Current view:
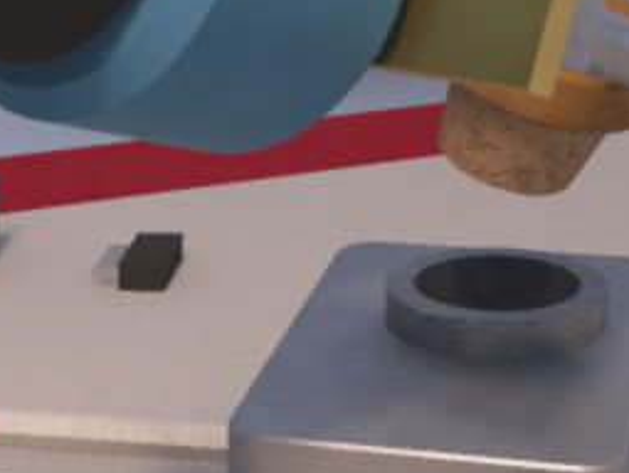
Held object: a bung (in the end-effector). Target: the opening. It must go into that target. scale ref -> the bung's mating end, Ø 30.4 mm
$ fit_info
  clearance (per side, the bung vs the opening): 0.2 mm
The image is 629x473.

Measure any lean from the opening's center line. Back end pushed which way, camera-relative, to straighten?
Away from the camera.
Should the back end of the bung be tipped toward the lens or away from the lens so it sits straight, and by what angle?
Away from the lens, 11°
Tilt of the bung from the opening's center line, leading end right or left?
Left
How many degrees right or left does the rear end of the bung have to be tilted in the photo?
18° left.
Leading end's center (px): (505, 156)
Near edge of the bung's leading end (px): (498, 189)
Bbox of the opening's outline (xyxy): [413, 255, 581, 311]
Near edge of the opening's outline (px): (494, 311)
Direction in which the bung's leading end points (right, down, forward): [-0.17, 0.73, 0.66]
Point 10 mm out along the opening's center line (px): (499, 232)
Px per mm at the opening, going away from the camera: 1.8
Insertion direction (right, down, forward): [0.08, 0.89, 0.45]
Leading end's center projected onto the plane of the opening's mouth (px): (496, 282)
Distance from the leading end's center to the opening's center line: 0.1 mm
